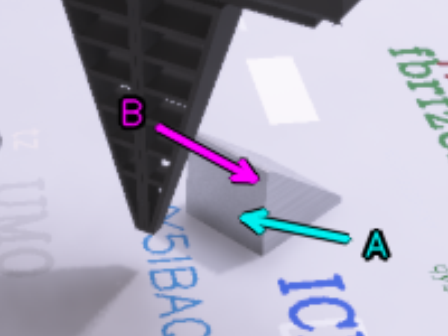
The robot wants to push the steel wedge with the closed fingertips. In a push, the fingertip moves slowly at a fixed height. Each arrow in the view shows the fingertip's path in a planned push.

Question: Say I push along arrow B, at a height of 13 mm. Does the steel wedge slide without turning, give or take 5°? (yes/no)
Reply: no
